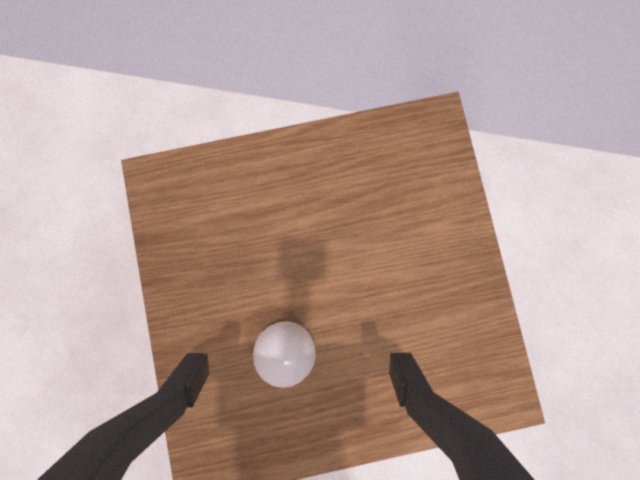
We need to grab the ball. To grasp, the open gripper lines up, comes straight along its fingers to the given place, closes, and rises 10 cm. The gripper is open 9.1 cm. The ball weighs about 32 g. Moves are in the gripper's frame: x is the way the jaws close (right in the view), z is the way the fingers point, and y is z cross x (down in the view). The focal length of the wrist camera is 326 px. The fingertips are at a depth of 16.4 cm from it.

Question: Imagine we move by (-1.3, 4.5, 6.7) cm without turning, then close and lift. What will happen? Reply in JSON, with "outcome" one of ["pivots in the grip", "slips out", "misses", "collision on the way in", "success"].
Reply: {"outcome": "success"}

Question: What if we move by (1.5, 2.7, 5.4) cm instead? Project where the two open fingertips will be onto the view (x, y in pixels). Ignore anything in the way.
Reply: (259, 348) and (392, 348)

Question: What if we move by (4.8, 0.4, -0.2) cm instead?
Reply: (304, 372) and (486, 372)

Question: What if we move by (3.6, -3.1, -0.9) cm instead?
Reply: (275, 315) and (475, 314)

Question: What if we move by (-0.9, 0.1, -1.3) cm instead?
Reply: (180, 381) and (376, 381)
